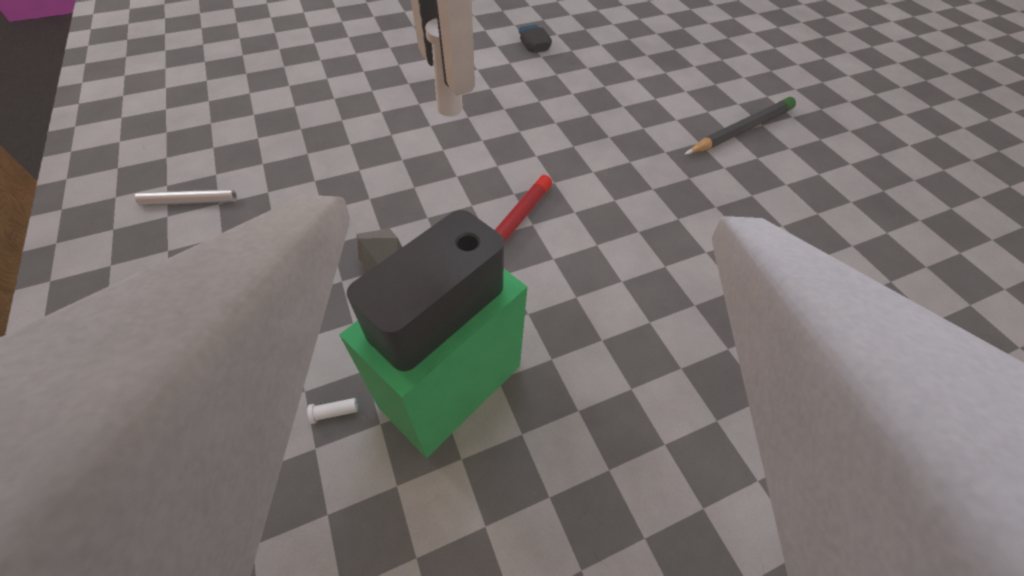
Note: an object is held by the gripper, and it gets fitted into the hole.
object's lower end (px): (449, 108)
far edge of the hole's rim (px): (467, 234)
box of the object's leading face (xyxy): [437, 101, 462, 116]
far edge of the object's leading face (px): (449, 101)
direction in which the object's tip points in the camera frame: [-0.06, 0.56, 0.82]
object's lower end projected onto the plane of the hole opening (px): (461, 238)
